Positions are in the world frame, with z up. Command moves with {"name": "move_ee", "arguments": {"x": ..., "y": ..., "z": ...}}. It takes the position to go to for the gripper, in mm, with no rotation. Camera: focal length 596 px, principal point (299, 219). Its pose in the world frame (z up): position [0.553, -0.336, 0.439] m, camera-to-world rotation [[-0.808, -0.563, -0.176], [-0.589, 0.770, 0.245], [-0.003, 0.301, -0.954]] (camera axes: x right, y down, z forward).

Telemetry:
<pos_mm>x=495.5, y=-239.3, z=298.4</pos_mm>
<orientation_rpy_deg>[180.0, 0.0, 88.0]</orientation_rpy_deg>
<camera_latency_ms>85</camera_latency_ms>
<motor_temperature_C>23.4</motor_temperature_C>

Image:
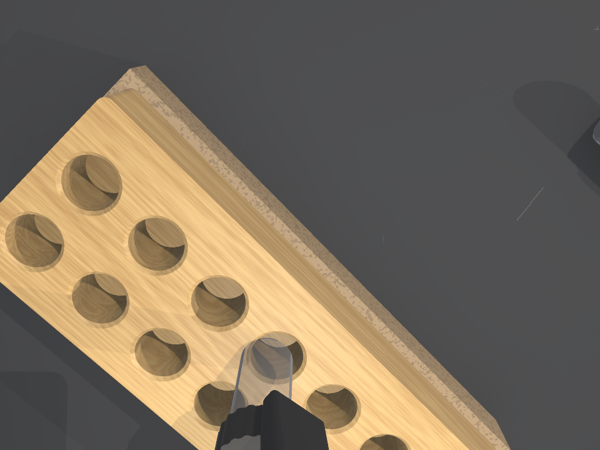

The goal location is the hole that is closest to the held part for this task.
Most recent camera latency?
85 ms
